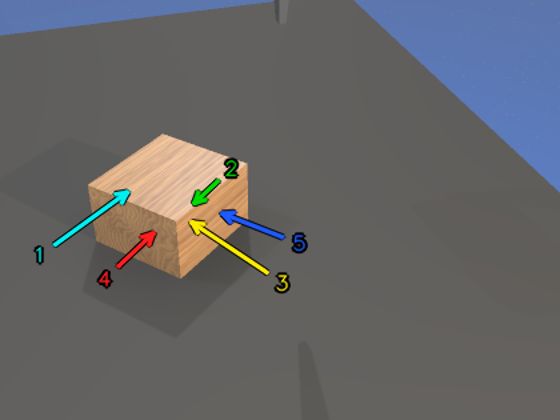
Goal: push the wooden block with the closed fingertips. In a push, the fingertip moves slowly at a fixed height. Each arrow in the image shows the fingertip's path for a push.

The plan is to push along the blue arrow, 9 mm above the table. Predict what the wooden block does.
It slides, and turns counterclockwise by about 10° (seen from above).
